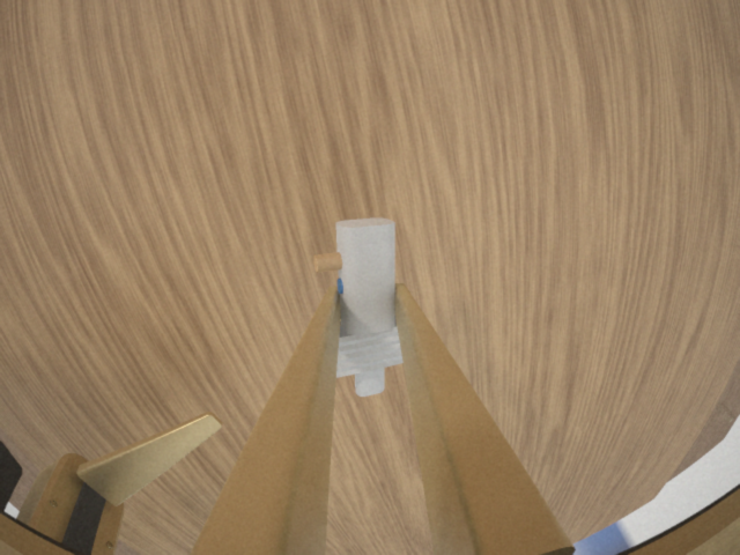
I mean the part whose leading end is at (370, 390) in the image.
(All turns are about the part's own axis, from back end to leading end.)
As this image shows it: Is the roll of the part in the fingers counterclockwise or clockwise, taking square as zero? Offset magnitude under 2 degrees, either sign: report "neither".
Counterclockwise
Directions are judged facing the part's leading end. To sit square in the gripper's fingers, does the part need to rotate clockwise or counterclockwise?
Counterclockwise
